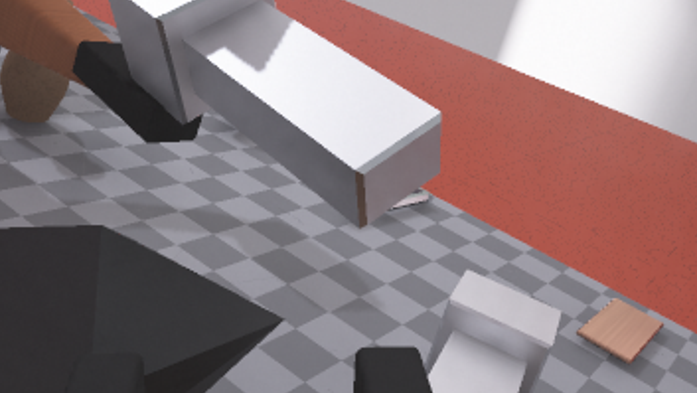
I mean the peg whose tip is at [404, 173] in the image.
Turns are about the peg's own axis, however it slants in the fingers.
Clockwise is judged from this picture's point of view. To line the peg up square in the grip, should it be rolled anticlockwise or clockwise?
Clockwise
